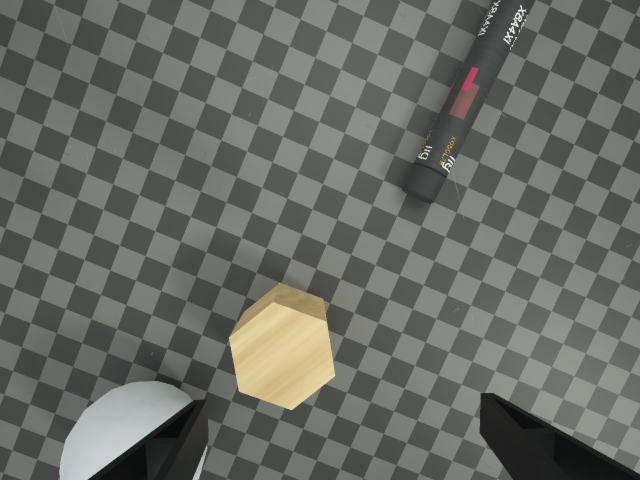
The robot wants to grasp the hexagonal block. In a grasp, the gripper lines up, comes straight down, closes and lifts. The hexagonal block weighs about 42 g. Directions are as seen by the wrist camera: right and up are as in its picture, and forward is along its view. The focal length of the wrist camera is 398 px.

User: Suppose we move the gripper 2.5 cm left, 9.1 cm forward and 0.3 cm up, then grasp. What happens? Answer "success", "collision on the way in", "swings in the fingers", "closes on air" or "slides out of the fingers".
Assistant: success

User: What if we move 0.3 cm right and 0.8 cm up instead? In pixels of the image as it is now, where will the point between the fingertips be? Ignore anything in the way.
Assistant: (356, 389)

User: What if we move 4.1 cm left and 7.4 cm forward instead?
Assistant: (250, 349)

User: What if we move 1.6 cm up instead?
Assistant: (345, 364)

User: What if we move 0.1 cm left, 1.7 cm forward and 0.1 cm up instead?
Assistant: (340, 390)

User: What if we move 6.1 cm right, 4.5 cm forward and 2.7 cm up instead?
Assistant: (485, 303)

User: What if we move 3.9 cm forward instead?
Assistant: (339, 373)
